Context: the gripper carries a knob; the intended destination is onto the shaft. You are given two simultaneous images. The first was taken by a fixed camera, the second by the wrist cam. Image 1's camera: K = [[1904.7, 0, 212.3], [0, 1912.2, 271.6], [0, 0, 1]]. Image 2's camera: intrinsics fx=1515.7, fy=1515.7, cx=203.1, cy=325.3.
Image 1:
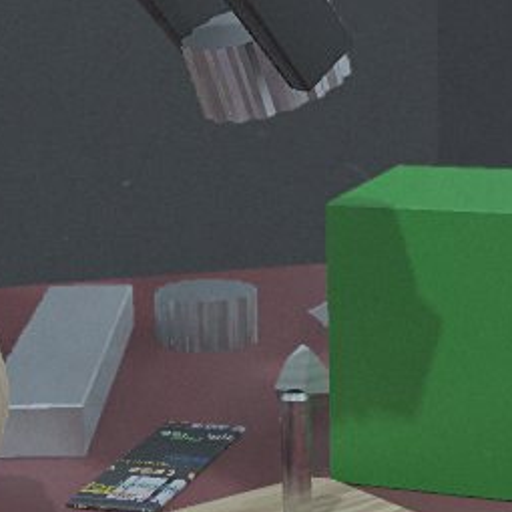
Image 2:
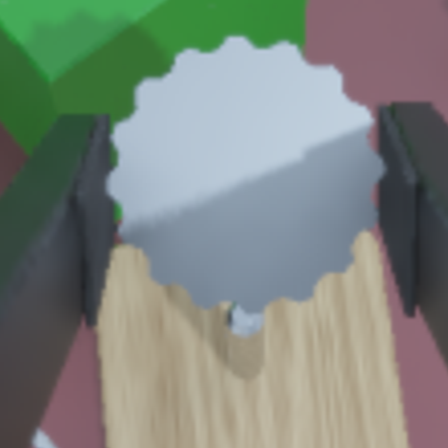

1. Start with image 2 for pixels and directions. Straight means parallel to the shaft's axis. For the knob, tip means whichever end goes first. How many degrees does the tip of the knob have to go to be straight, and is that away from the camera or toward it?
19.0°, toward the camera
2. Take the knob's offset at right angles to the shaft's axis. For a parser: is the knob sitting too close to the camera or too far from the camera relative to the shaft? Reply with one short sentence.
It is too close to the camera.
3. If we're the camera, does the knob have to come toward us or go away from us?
away from us
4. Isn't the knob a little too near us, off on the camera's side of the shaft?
Yes
